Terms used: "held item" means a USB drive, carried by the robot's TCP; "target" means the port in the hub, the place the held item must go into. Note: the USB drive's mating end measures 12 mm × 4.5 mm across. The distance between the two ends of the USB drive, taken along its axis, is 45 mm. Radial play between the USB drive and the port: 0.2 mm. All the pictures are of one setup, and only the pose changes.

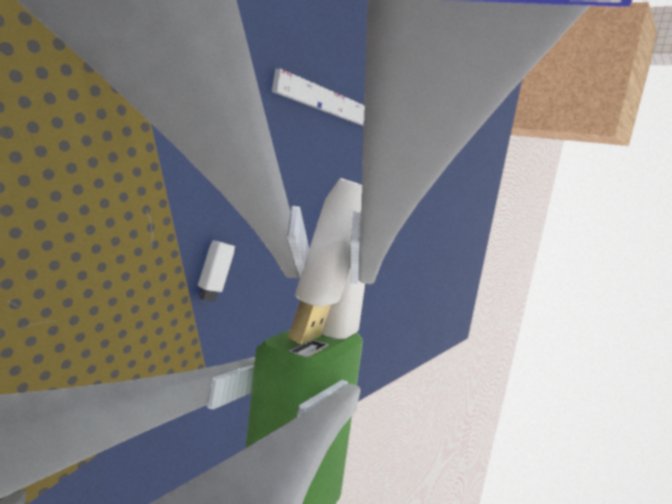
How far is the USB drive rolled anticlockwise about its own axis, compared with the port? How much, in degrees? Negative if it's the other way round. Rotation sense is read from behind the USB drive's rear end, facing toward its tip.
0

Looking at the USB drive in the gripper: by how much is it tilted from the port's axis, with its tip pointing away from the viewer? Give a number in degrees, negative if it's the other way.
+2

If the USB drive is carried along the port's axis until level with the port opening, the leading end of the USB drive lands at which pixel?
(303, 346)

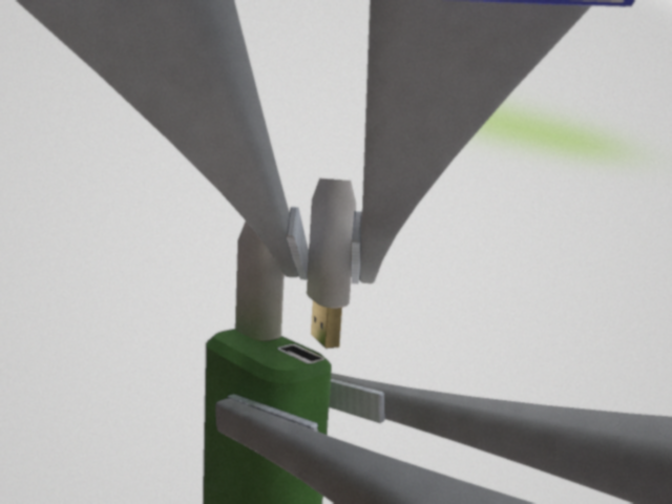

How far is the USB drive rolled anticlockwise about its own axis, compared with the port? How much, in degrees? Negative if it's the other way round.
-22

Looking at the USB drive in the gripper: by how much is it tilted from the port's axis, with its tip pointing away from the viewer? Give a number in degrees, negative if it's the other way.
0

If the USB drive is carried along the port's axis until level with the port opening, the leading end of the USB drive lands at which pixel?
(324, 346)

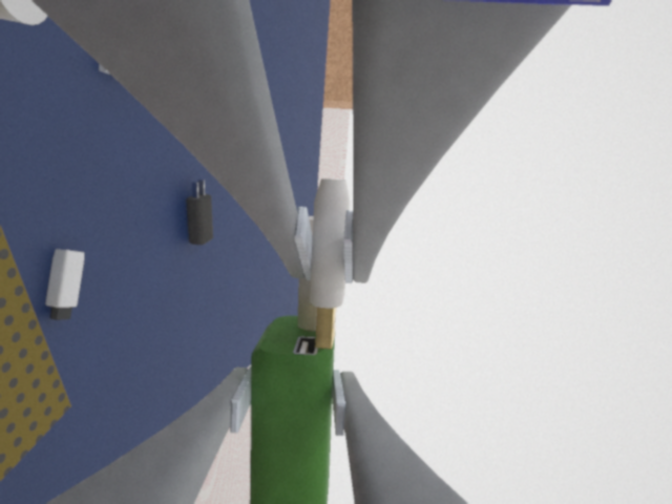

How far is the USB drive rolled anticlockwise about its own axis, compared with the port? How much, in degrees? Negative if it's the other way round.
-2

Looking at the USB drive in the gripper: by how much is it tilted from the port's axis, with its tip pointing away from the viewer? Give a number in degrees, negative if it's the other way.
0

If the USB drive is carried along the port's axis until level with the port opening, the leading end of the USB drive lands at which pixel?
(325, 342)

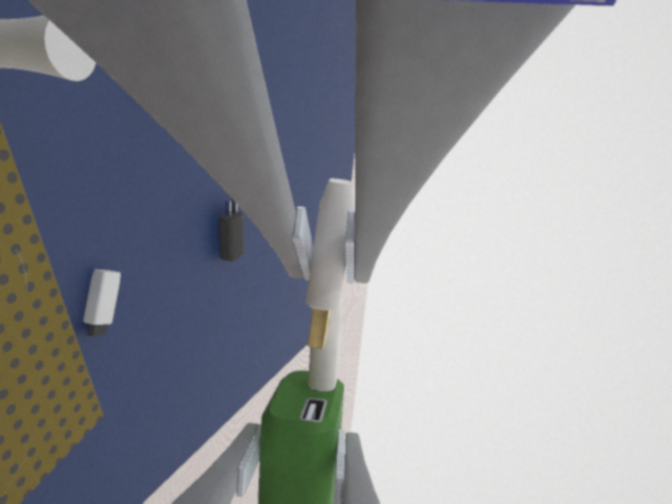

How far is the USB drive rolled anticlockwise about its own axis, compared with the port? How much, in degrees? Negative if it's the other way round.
+2

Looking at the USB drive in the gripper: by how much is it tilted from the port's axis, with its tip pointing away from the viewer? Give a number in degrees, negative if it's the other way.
+4

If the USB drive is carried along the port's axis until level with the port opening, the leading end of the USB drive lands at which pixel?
(313, 409)

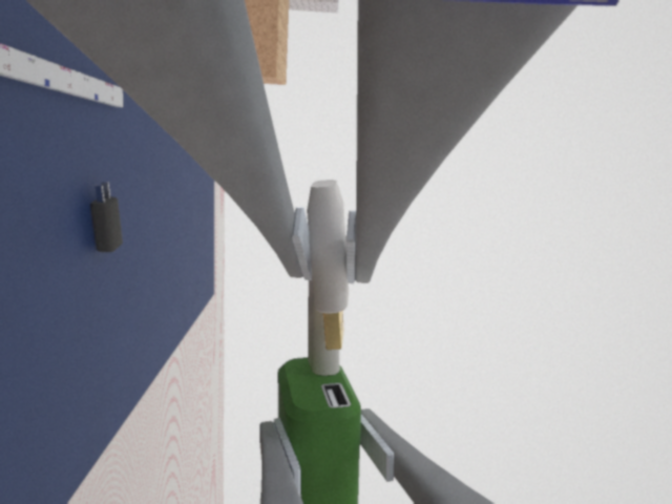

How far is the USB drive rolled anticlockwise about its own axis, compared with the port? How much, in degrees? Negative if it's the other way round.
-16

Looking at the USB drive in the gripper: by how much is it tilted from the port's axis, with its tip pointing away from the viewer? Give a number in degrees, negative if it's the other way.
+5

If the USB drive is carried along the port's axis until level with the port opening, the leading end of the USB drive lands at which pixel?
(334, 392)

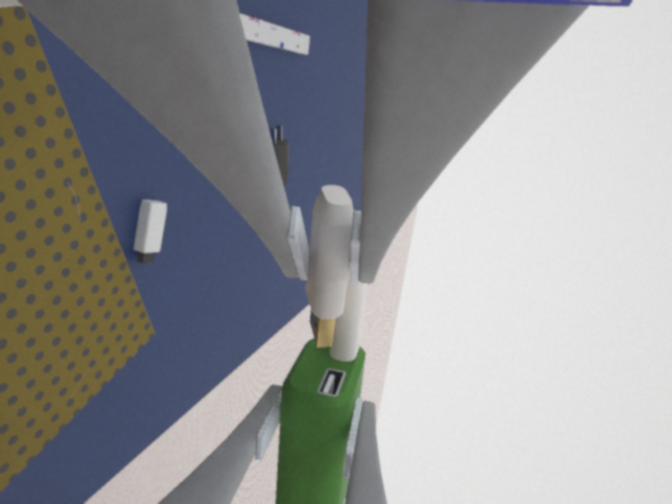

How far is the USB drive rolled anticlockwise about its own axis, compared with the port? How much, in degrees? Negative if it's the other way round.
+27

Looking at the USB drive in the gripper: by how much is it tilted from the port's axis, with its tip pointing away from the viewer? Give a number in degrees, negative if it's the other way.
+11

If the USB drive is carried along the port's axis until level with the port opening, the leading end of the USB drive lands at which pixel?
(316, 378)

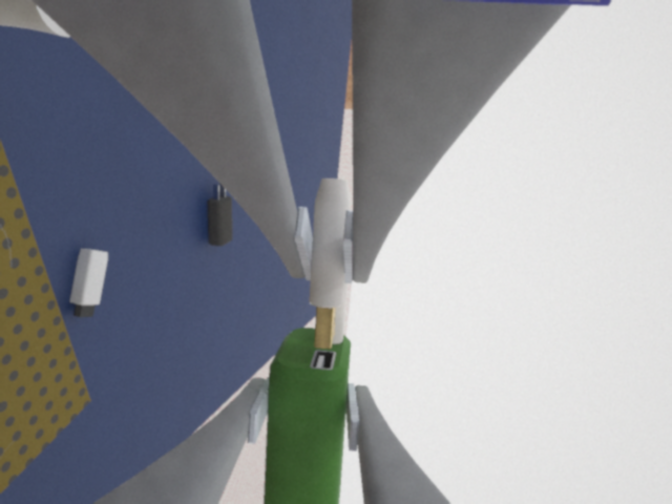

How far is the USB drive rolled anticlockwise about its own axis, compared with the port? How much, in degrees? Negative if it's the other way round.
0

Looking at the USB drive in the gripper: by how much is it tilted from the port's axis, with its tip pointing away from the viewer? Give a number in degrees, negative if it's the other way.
0

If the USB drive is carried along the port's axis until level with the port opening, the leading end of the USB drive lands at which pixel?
(323, 359)

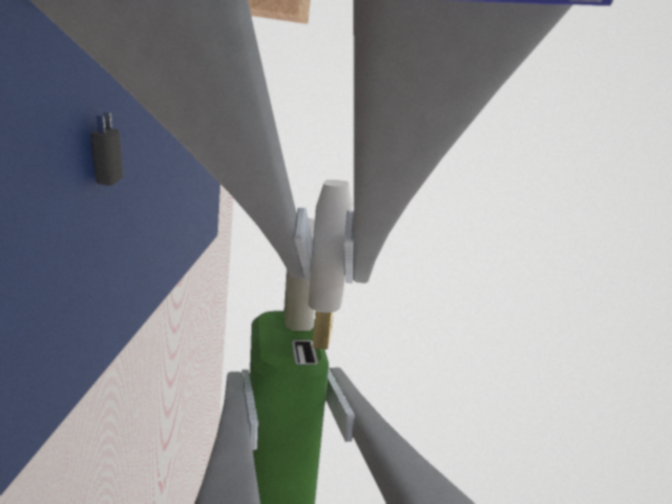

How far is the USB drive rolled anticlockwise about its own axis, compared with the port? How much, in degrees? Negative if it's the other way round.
-15

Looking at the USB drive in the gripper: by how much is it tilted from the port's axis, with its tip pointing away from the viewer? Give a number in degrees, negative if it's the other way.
-1

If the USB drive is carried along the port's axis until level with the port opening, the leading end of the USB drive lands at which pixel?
(321, 351)
